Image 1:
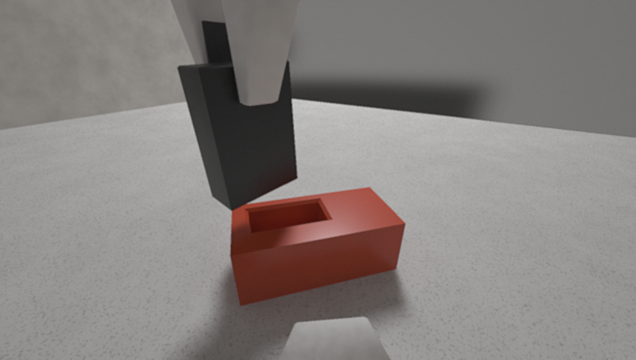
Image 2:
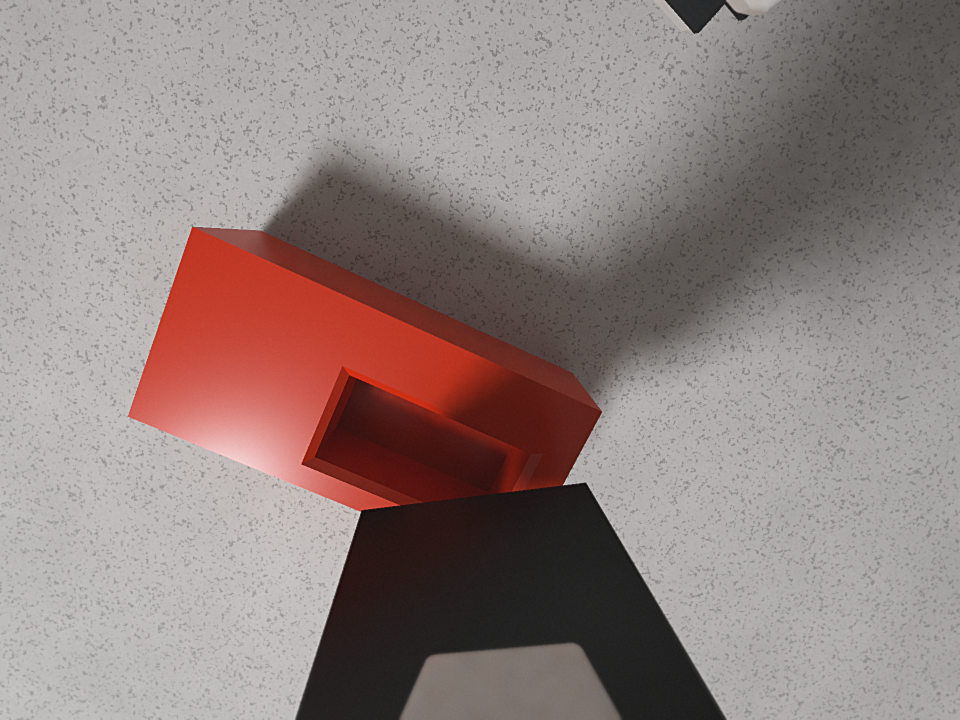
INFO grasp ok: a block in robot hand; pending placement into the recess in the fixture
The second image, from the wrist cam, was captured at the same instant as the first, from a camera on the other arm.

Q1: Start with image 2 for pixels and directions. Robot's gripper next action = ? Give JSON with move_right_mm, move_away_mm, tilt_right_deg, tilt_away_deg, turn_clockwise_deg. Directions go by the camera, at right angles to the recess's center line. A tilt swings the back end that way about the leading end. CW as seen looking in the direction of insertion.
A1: {"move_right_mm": -14.1, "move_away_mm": -8.3, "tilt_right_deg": -3, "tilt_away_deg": 1, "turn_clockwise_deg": 31}
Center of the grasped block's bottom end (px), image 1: [257, 188]
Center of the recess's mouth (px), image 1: [287, 213]
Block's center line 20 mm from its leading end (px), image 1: [252, 156]
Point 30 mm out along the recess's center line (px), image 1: [284, 170]
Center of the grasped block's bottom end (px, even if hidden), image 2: [479, 540]
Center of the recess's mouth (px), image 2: [422, 458]
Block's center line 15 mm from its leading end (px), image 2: [485, 586]
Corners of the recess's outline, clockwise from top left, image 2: [347, 377], [532, 457], [491, 535], [312, 460]
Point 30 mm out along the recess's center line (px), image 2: [407, 526]
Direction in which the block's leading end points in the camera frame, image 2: [-0.06, -0.21, 0.98]
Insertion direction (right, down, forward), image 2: [-0.01, -0.21, 0.98]
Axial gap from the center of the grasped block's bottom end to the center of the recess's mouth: 19.1 mm
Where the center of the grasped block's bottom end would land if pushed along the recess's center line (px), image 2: [478, 495]
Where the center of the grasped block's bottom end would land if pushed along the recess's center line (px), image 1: [260, 215]
